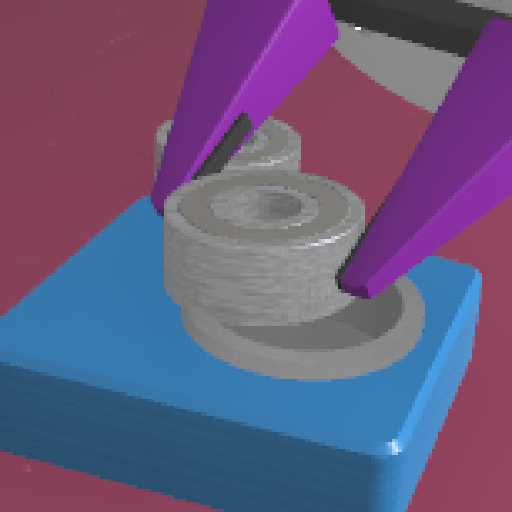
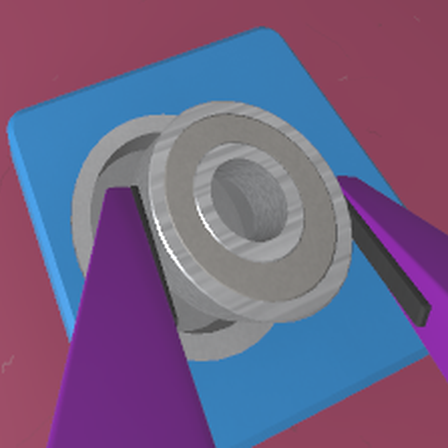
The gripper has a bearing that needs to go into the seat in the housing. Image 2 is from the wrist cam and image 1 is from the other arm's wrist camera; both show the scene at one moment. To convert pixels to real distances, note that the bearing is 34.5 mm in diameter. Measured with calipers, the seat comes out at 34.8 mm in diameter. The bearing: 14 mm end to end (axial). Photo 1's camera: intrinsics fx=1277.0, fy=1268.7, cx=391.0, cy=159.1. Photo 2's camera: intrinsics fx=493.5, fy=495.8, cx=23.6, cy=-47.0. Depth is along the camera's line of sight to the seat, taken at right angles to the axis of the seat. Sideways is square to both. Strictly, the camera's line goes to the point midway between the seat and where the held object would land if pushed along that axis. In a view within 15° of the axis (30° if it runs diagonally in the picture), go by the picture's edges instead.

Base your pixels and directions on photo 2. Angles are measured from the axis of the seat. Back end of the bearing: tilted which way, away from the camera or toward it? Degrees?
Away from the camera, 3°
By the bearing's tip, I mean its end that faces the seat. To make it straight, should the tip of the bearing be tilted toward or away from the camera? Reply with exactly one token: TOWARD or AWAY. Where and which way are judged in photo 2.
AWAY
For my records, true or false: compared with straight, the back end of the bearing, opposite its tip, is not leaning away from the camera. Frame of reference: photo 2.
False
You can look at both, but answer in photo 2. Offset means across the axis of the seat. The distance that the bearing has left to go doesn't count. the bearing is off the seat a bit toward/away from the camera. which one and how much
away, 7.8 mm
